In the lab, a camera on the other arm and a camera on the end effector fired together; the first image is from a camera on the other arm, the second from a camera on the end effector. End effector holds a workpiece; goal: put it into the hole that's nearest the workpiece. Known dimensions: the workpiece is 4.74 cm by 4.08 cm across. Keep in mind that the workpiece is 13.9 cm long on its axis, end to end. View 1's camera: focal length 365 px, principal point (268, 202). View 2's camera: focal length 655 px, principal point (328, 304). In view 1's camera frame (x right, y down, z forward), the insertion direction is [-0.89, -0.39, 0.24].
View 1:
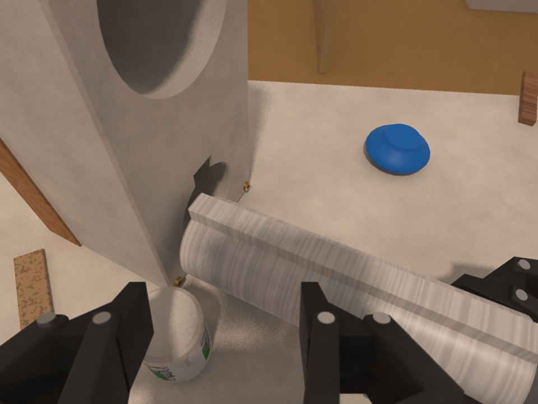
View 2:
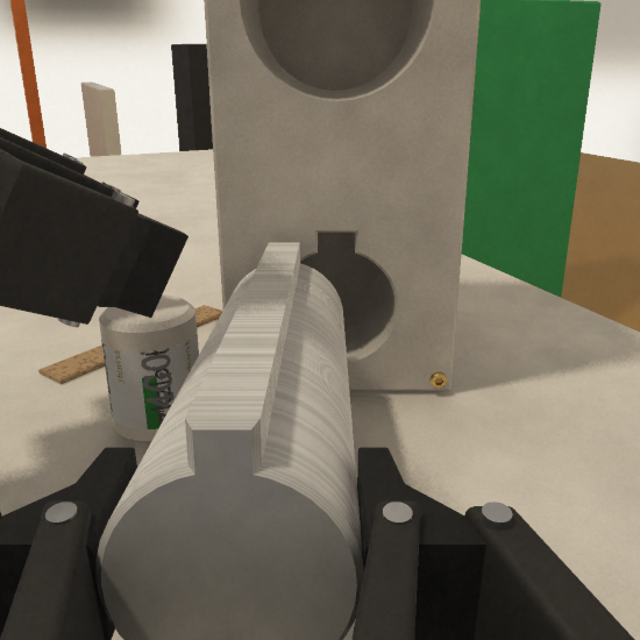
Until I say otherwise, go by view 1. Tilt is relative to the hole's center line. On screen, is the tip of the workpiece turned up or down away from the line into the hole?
down
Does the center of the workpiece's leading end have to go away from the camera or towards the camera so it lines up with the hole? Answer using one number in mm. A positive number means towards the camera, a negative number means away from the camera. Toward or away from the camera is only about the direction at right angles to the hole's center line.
-8
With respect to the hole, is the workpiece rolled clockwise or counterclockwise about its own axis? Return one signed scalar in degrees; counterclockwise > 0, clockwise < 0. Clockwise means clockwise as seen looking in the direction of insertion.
0
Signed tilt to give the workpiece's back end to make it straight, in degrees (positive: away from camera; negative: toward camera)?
+5°
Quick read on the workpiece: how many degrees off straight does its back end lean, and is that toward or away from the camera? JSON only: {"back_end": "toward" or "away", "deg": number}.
{"back_end": "toward", "deg": 5}
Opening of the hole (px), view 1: (208, 201)
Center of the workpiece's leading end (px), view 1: (203, 234)
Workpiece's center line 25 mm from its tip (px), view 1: (247, 253)
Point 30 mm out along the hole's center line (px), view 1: (258, 224)
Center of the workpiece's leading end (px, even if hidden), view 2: (285, 316)
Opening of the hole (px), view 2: (336, 308)
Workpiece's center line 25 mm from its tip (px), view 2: (281, 339)
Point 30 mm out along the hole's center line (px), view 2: (337, 341)
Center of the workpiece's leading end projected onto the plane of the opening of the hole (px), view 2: (287, 308)
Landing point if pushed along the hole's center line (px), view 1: (189, 227)
